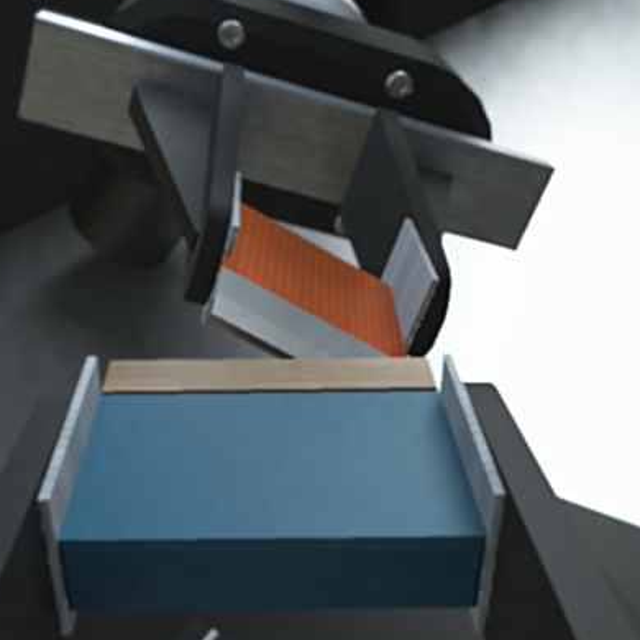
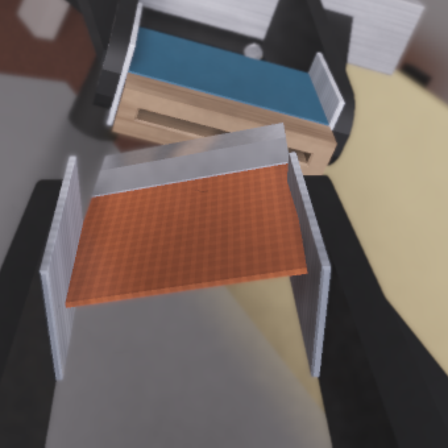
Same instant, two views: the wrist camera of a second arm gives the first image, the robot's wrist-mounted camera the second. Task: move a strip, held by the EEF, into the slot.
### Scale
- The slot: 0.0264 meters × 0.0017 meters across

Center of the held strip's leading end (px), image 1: [314, 372]
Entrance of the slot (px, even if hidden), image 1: [269, 389]
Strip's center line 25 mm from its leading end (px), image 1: [317, 261]
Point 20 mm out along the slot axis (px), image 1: [268, 293]
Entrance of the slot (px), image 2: [224, 137]
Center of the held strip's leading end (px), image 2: [193, 143]
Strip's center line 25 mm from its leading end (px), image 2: [179, 263]
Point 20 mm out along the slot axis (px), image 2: [234, 228]
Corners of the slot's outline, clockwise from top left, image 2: [139, 109], [311, 155], [307, 164], [135, 120]
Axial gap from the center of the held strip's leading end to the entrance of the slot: 0.3 cm
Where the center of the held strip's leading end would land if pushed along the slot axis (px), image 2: [192, 130]
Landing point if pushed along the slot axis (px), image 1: [316, 390]
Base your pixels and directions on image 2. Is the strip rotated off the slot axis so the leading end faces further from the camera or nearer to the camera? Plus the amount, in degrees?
Further, 3 degrees
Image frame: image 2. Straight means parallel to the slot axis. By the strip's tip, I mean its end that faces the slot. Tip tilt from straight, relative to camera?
3° away from the camera.
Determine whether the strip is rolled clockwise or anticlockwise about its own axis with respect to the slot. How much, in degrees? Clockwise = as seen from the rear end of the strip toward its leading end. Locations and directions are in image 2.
Anticlockwise, 31 degrees
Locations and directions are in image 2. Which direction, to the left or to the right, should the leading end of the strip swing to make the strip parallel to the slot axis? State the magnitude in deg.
Left, 4 degrees
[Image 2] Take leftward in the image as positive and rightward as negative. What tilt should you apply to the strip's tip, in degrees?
4°
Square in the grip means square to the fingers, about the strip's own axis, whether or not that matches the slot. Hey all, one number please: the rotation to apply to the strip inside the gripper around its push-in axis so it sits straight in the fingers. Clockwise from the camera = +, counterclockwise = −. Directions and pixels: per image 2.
13°
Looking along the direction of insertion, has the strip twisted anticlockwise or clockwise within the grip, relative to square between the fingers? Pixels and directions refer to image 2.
anticlockwise
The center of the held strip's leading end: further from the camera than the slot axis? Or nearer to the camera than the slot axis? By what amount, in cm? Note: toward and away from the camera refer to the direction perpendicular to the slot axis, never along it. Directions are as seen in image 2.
Nearer, 0.1 cm
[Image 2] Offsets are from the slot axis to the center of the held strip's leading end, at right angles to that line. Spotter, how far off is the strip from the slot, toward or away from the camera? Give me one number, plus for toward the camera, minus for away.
+1 mm
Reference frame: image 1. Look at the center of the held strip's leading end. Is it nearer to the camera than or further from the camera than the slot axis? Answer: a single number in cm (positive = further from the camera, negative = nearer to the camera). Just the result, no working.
0.0
